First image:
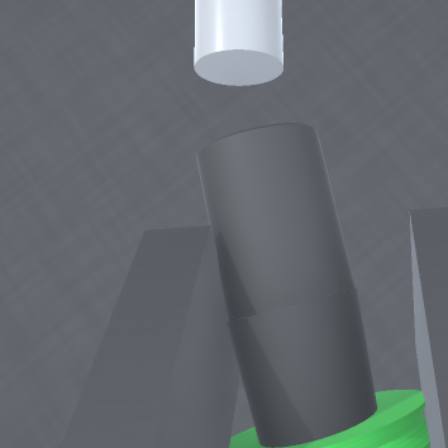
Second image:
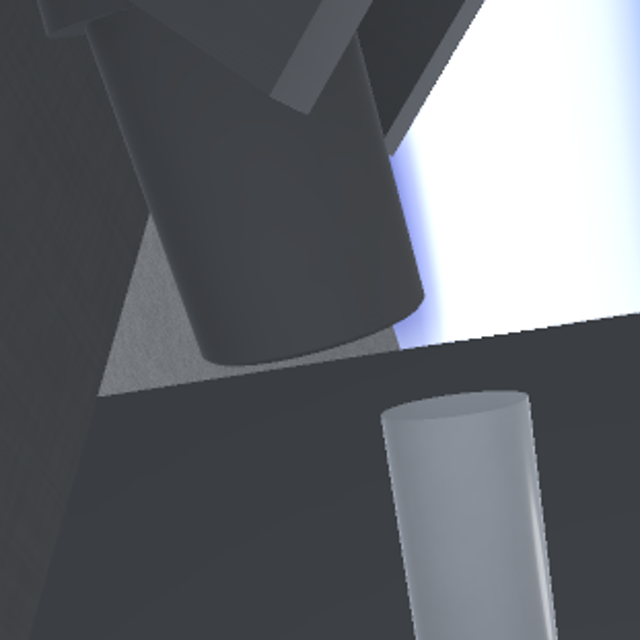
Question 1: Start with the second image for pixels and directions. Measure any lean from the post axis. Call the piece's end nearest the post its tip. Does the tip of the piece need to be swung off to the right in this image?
No.
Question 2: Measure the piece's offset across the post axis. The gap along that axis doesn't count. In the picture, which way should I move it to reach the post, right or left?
right
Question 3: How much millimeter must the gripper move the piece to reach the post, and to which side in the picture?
8.2 mm to the right
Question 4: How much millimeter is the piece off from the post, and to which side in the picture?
8.2 mm to the left
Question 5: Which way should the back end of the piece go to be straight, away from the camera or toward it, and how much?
Away from the camera, 9 degrees.
